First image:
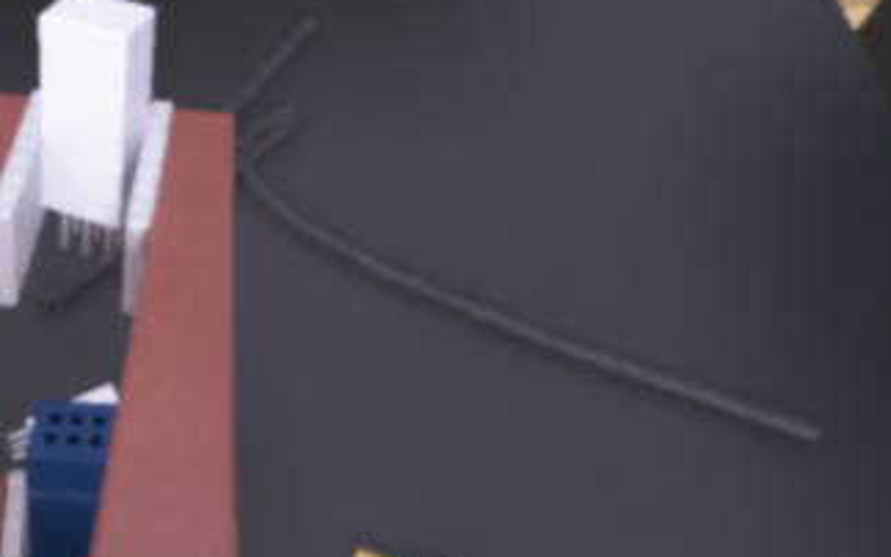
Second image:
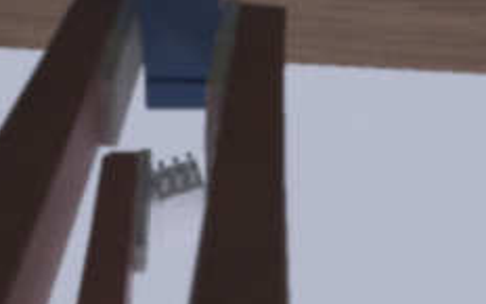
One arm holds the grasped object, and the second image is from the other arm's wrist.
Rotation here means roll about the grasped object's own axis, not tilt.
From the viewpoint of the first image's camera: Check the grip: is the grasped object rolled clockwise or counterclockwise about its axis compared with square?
clockwise

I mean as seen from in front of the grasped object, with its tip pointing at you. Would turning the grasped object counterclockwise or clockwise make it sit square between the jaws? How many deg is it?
clockwise, 17.8 deg

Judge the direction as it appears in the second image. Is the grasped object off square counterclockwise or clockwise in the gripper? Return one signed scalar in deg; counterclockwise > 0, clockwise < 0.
17.8
